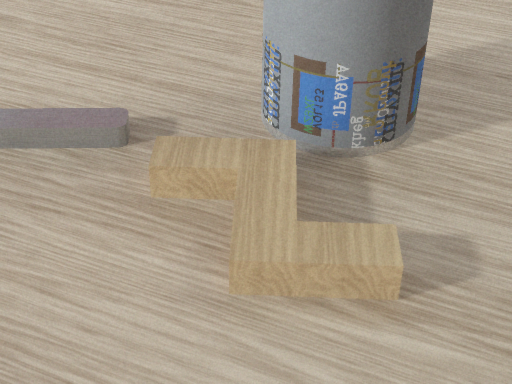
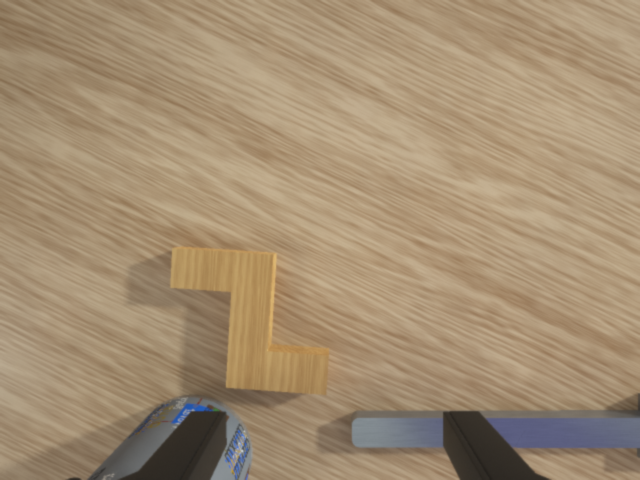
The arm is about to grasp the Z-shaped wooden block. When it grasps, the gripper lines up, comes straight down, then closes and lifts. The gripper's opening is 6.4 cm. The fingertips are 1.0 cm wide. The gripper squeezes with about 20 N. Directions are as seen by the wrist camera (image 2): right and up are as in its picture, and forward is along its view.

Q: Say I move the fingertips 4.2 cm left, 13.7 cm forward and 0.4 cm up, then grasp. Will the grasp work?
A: Yes

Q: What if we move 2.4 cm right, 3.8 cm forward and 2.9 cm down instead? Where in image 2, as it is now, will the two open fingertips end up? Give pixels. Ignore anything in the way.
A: (309, 460) and (477, 461)

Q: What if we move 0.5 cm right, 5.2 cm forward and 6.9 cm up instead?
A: (264, 208) and (419, 207)
